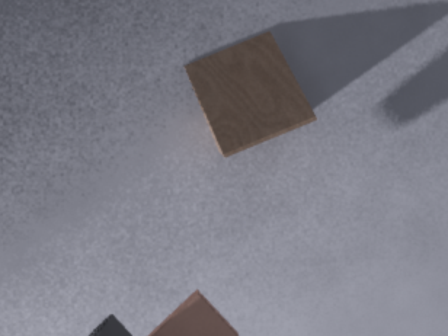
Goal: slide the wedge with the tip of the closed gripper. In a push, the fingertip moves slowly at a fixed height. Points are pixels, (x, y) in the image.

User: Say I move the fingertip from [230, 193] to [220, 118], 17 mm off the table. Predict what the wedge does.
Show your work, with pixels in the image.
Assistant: In the image, it goes mostly up.
The center of mass is at [251, 104].
The push's line passes left of the center of mass.
Pushing up, left of the center of mass, turns it clockwise.
Answer: It slides, and turns clockwise by about 40° (seen from above).
